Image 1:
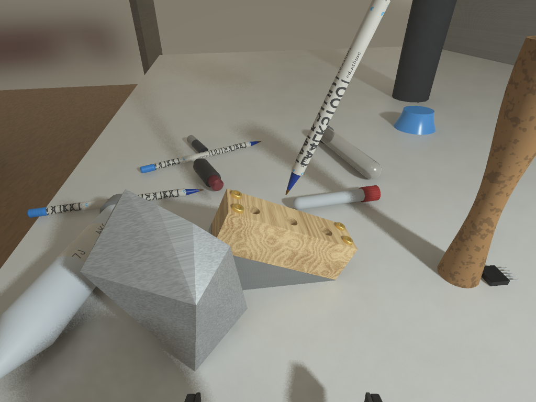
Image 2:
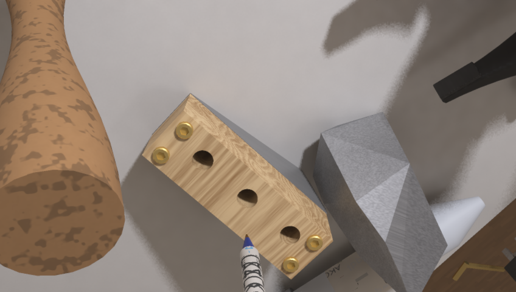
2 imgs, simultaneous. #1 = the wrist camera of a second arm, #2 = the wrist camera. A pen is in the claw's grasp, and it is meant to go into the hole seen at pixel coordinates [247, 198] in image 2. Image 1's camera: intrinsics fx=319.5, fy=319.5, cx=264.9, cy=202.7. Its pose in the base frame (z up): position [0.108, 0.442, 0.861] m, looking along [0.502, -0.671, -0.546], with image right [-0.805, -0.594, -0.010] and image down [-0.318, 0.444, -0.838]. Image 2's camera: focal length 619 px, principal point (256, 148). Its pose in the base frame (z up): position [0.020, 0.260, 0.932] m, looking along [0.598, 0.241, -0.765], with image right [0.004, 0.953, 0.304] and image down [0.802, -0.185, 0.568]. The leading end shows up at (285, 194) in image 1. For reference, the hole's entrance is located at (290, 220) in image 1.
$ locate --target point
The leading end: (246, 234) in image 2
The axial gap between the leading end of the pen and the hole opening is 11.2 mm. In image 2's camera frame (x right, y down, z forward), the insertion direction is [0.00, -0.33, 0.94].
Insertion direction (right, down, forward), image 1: [-0.40, 0.79, 0.45]

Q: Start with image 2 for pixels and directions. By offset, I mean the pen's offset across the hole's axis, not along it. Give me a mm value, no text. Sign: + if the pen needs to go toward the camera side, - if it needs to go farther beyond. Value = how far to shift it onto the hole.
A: 10.6

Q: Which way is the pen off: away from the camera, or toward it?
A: away
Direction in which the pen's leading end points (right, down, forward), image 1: [-0.36, 0.78, 0.51]

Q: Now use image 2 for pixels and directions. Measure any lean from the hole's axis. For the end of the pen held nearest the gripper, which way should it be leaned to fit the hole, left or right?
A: left

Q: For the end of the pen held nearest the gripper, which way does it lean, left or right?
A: right
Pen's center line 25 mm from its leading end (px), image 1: (303, 158)
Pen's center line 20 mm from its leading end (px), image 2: (250, 260)
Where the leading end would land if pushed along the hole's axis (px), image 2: (247, 222)
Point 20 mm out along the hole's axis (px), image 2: (246, 220)
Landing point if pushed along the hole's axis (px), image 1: (277, 209)
